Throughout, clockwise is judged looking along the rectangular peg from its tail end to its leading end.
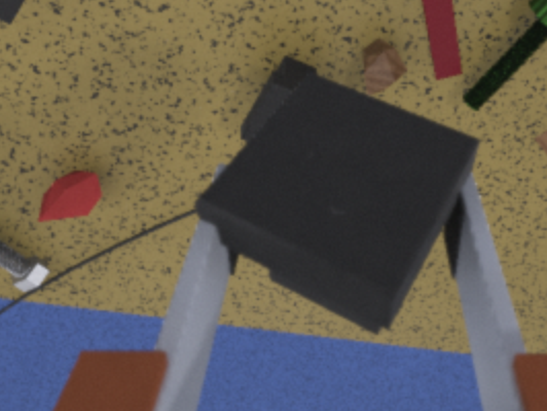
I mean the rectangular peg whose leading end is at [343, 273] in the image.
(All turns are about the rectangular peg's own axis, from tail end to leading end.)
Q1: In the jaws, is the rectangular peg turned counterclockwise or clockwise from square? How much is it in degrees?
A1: 28° clockwise
